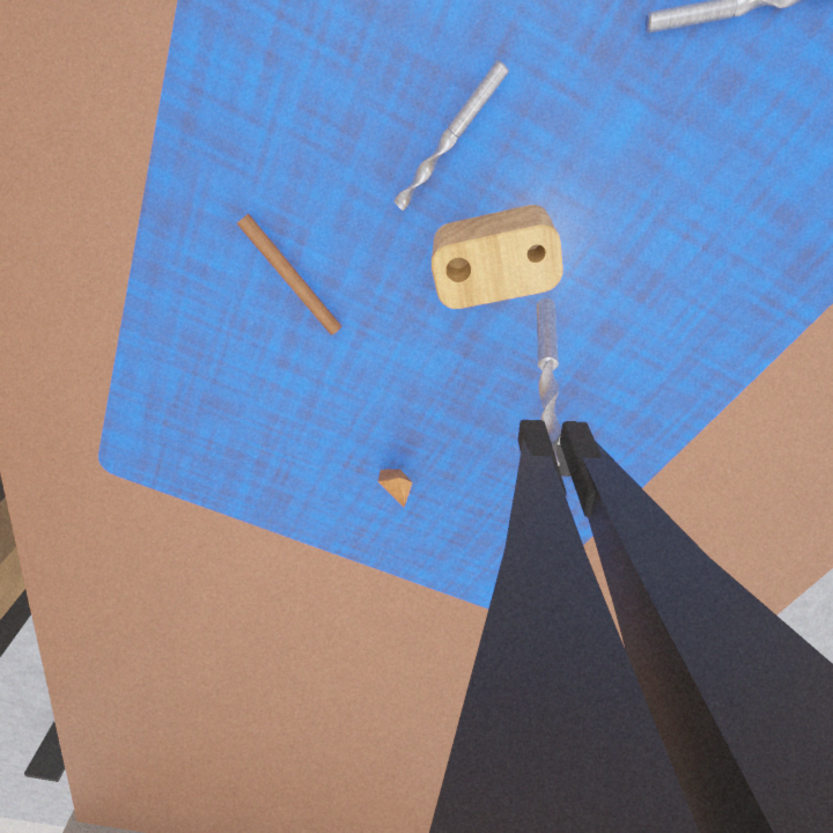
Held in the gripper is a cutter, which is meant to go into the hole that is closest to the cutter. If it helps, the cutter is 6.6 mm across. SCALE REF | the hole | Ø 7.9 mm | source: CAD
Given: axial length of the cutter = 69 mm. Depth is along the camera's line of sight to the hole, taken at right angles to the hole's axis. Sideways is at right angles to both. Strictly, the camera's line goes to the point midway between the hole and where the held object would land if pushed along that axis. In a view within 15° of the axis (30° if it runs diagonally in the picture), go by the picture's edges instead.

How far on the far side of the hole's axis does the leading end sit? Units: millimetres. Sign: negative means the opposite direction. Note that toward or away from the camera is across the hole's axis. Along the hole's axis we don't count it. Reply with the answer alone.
3
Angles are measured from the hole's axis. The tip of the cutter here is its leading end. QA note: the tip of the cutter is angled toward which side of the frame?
Right
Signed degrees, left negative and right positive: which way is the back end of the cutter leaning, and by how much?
-10°
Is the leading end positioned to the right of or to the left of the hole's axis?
left
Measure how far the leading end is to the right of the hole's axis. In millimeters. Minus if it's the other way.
-3
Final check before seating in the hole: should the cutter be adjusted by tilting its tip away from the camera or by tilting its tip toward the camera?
It should be adjusted by tilting its tip 14° away from the camera.
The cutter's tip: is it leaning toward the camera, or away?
toward
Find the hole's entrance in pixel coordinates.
[536, 253]
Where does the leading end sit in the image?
[545, 304]
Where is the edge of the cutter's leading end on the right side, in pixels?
[552, 302]
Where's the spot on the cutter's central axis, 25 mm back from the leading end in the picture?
[547, 352]
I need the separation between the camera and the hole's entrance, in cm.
24.9 cm
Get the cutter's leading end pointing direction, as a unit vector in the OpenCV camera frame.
[0.11, -0.80, 0.59]
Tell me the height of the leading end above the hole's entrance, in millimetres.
43
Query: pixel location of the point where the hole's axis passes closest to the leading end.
[550, 293]
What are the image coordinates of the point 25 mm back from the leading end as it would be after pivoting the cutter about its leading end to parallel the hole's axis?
[555, 335]
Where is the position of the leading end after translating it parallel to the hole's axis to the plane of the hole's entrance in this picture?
[532, 263]
